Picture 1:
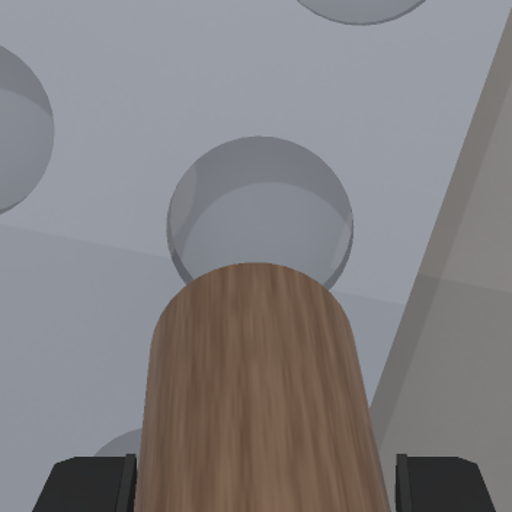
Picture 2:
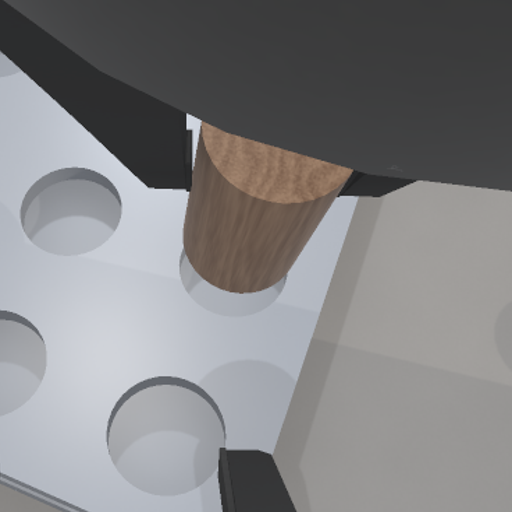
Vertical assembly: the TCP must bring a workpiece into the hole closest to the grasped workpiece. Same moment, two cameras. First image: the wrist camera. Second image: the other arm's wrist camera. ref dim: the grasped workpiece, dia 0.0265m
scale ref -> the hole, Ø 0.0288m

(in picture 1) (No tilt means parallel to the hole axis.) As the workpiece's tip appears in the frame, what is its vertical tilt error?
Tip tilted up

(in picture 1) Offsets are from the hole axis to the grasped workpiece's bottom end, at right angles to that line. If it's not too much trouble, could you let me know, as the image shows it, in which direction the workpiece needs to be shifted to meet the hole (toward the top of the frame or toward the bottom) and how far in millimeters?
Toward the top of the frame, 9.2 mm

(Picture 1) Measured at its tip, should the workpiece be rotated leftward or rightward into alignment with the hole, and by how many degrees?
Rightward, 3.6°

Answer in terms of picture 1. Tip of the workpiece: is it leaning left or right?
Left.
